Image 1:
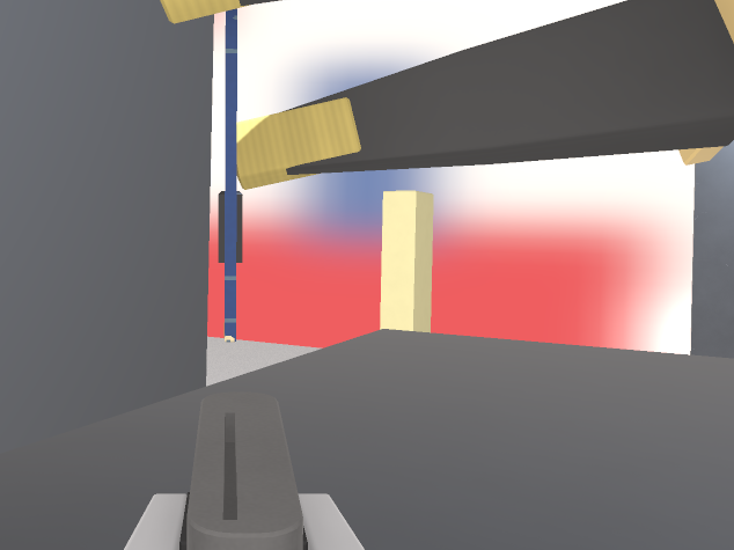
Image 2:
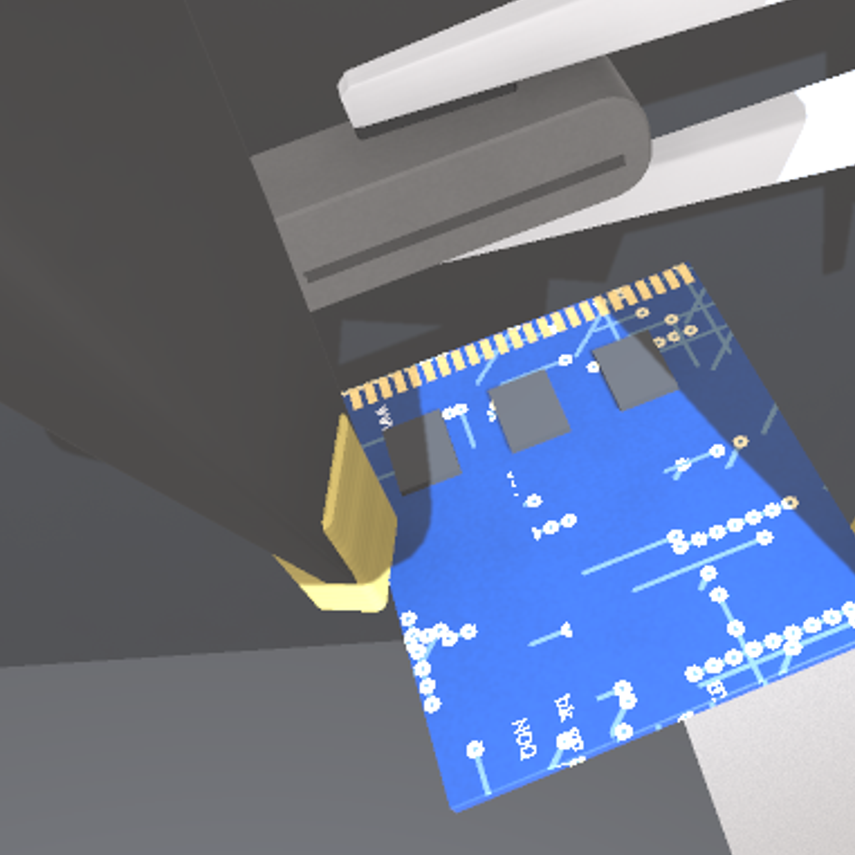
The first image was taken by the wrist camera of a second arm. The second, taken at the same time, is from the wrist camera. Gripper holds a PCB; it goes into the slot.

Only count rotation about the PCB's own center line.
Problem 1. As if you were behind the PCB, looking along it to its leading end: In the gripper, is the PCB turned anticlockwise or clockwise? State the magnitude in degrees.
11° anticlockwise
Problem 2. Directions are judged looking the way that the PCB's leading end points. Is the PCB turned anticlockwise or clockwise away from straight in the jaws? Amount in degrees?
11° anticlockwise
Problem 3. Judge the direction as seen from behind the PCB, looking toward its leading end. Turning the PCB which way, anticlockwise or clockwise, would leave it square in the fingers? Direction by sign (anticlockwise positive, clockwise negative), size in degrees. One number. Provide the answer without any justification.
-11
